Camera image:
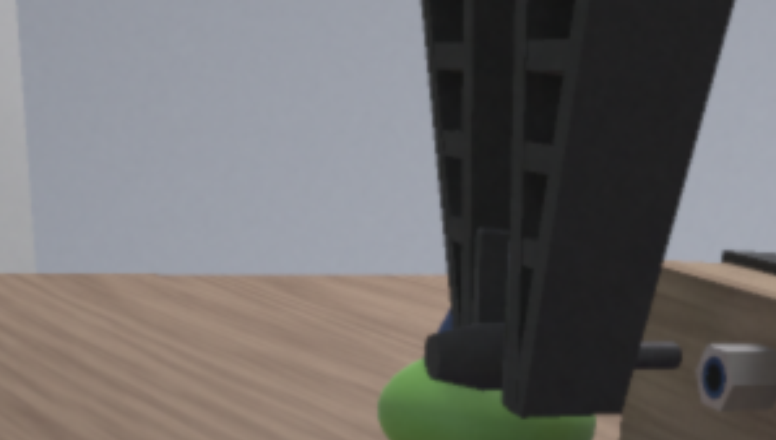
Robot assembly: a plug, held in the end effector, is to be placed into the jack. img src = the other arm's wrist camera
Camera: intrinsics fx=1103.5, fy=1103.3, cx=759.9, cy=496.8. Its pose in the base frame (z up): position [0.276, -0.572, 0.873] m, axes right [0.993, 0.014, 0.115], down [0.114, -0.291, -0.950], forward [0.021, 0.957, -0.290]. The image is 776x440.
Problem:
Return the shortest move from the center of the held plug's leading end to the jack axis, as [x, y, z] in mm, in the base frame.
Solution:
[1.6, -2.3, -2.9]
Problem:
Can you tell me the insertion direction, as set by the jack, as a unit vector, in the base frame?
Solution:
[0.81, 0.59, 0.00]
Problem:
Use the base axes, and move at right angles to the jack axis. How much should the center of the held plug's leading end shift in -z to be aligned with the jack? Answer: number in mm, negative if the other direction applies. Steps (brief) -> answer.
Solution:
Move down in the image ≈ 3.4 mm, along [0.13, -0.18, -0.98]
Move away from the camera ≈ -2.1 mm, along [-0.57, 0.79, -0.22]
z: 3.4 × -0.98 + -2.1 × -0.22 = -2.9 mm
So: 2.9
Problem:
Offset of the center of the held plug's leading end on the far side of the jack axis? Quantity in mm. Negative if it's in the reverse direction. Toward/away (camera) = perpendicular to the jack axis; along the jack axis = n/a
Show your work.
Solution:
Tip at (678,356), jack at (713,377)
Gap along the axis ≈ 5.2 mm
Pushed straight in, it lands at (706,355)
Its miss has a component of 7.3 px away from the camera
Scale that way ≈ 3.5 px/mm
Offset = 7.3 / 3.5 = 2.1 mm
So: 2.1
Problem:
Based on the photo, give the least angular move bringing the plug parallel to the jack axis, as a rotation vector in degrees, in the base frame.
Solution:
[0, 0, 0]
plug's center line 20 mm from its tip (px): (559,356)
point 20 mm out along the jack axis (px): (598,379)
